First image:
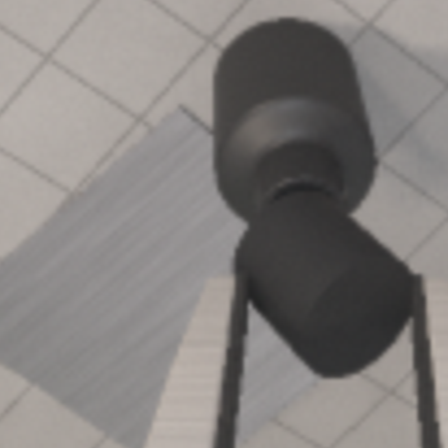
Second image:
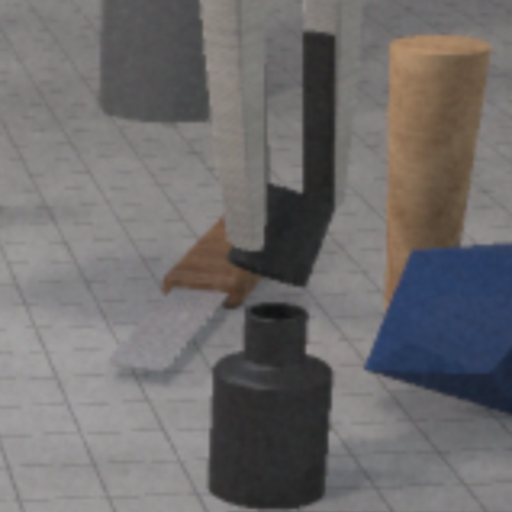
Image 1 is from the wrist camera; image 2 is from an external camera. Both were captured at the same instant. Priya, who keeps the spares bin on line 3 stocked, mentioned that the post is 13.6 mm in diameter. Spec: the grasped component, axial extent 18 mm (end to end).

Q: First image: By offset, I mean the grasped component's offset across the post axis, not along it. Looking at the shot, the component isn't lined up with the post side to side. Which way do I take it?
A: Right

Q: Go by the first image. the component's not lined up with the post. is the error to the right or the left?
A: to the left

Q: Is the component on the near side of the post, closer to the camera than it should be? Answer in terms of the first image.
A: Yes

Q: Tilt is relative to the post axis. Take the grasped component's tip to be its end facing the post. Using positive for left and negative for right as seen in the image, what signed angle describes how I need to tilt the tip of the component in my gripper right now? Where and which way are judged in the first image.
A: -27.8°

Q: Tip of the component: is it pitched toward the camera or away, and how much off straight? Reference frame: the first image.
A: Toward, 4.2°

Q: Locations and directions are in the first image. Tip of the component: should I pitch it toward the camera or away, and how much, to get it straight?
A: Away, 4.2°
